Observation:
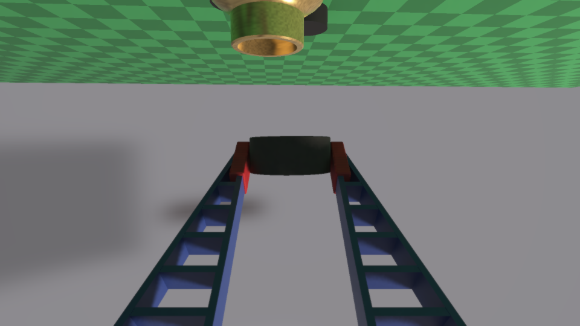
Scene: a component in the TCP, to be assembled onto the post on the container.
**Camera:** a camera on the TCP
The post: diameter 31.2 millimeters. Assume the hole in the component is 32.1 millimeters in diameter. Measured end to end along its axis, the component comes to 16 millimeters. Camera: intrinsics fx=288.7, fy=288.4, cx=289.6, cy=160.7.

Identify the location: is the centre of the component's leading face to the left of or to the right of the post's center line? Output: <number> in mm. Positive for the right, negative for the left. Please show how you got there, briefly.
Leading end at [289, 137], post at [267, 48]
Gap along the axis ≈ 38.7 mm
Pushed straight on, it lands at [289, 49]
Its miss has a component of 22.3 px to the right
Scale that way ≈ 2.3 px/mm
Offset = 22.3 / 2.3 = 9.7 mm
Answer: +9.7
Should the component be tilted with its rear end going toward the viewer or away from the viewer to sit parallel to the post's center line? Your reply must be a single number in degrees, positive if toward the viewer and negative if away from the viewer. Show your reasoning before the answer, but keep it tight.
If it were straight, the component would be seen about 91° from end-on
It's seen about 88° from end-on
Its rear end leans 91 - 88 = 3° toward the viewer, so its leading end points away from the viewer
Answer: -3
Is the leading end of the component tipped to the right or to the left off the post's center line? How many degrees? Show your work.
Leading end at [289, 137]
10 mm back along its center line: [290, 159]
If it were straight, that would be at [289, 159]
The difference has a component of 0.1 px to the right
At about 2.19 px/mm, that's 0.1 / 2.19 = 0.0 mm
Its rear end leans asin(0.0 / 10) = 0° that way
Answer: 0°
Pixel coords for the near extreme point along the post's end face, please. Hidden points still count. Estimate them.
[266, 36]
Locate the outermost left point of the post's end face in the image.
[232, 47]
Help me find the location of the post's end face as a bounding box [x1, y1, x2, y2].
[232, 36, 302, 56]
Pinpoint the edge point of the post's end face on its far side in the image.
[268, 56]
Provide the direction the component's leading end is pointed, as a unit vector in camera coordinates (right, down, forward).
[-0.01, -1.00, -0.04]
